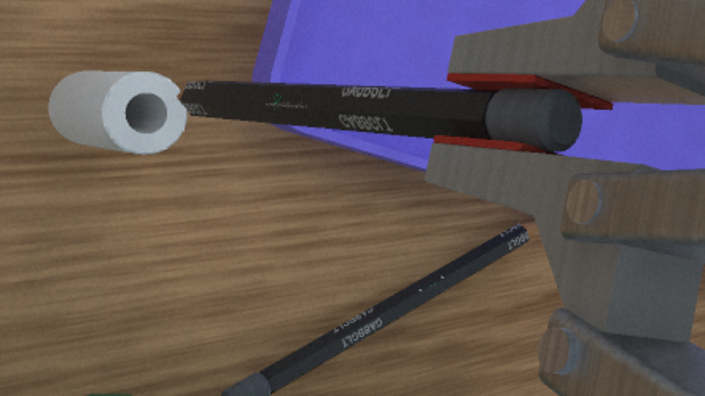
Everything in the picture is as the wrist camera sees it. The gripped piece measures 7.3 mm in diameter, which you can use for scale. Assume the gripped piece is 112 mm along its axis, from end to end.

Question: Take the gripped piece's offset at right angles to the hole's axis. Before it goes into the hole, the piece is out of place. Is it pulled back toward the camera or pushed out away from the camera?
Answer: Pushed out

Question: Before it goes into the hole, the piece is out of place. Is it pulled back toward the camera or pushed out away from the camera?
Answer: Pushed out

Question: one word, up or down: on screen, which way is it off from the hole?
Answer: up

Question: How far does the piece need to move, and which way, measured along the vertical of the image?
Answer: 3.7 mm toward the bottom

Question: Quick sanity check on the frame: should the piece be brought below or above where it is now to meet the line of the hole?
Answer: Below
